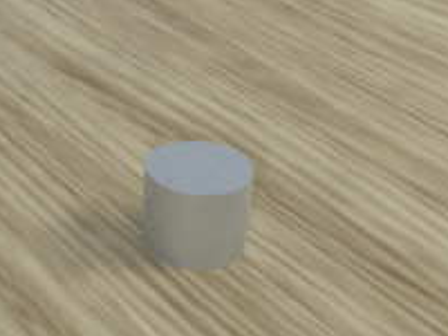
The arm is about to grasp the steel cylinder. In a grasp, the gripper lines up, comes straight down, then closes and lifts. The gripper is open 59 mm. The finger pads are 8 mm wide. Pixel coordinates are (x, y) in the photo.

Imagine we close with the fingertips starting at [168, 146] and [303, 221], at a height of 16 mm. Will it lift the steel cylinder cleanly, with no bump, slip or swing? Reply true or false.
false
